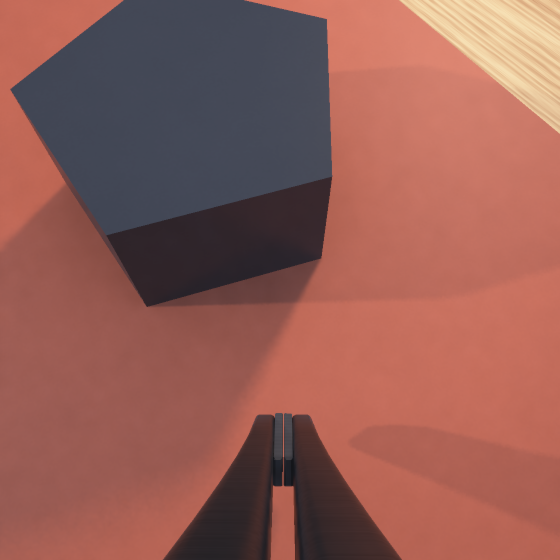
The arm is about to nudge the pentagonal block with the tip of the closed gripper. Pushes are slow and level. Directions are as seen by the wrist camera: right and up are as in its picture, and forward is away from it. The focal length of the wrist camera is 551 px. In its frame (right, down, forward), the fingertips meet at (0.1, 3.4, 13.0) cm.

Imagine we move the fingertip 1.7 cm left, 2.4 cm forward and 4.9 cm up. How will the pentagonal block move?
It slides along with almost no turn.
